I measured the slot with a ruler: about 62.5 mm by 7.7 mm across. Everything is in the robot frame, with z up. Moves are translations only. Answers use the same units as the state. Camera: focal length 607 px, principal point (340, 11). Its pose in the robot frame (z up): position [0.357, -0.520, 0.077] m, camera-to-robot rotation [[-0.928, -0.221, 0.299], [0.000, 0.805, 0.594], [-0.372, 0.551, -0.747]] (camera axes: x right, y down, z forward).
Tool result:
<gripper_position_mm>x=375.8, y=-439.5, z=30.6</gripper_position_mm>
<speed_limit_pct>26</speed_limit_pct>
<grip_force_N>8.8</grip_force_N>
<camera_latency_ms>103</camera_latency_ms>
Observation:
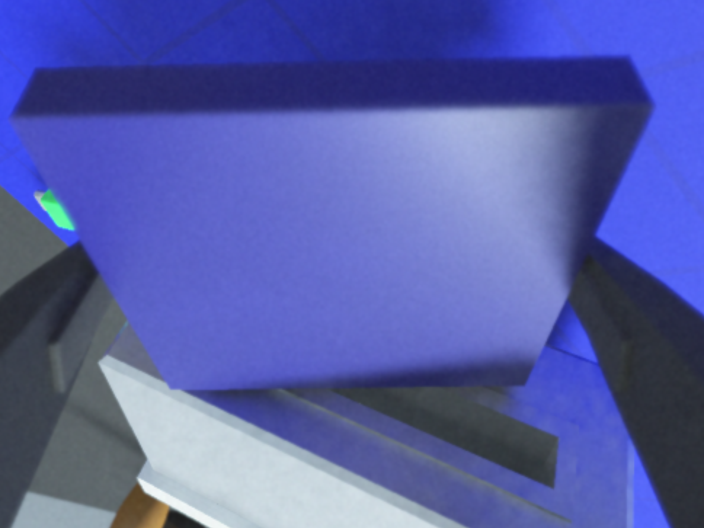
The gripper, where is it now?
x=375.8, y=-439.5, z=30.6
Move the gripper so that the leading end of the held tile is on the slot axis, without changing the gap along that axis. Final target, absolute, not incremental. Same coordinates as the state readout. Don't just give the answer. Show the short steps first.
Now at x=375.8, y=-439.5, z=30.6
Move by x=-5.4, y=0.0, z=0.4
x: 375.8 - 5.4 = 370.4
y: -439.5 + 0.0 = -439.5
z: 30.6 + 0.4 = 31.0
Answer: x=370.4, y=-439.5, z=31.0
